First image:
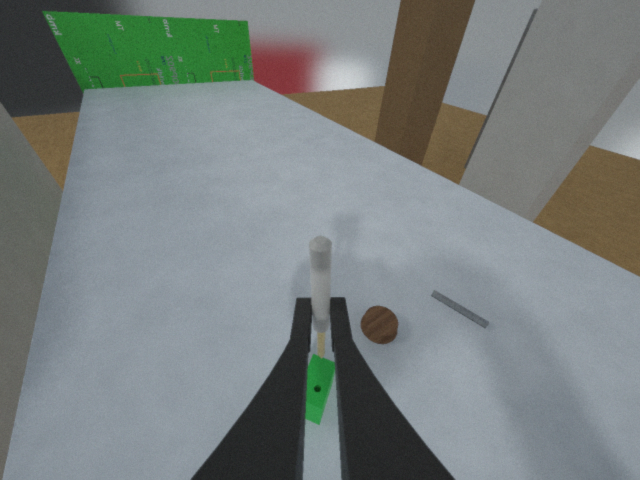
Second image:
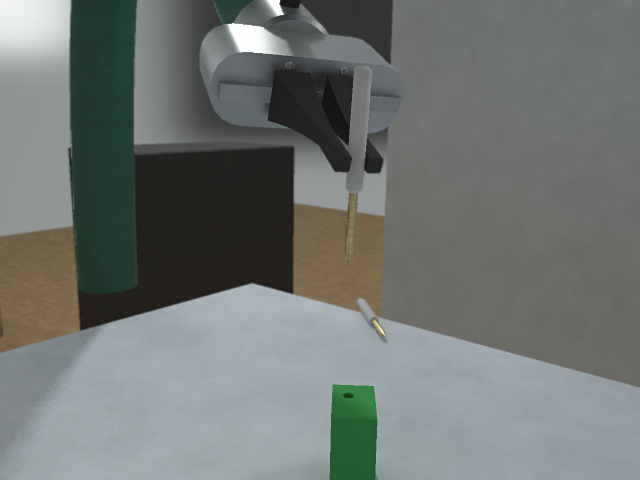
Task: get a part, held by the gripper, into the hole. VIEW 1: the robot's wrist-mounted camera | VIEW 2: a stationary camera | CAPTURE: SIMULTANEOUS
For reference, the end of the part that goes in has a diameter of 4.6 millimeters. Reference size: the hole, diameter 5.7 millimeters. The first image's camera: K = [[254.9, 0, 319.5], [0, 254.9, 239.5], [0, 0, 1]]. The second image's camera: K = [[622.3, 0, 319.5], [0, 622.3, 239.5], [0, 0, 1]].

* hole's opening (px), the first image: (317, 388)
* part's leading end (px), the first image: (321, 358)
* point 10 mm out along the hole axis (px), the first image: (318, 383)
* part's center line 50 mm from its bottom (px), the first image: (320, 313)
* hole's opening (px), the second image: (348, 395)
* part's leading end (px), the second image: (348, 264)
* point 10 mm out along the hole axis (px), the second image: (348, 377)
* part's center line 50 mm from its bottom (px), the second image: (355, 166)
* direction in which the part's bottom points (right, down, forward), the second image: [-0.07, 0.98, 0.19]
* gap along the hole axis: 69.7 mm
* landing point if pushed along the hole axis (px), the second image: (344, 390)
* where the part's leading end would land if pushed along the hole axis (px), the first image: (317, 396)
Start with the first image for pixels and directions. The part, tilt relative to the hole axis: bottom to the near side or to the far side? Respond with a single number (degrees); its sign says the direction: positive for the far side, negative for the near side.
0
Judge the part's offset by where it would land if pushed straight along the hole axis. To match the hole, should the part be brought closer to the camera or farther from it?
Farther
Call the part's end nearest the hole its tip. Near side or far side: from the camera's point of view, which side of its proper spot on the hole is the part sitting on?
Near side
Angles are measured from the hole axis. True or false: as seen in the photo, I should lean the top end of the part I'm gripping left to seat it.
False
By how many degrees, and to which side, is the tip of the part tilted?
3° to the right
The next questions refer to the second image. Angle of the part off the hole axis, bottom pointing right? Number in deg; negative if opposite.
-3
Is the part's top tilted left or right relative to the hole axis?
right
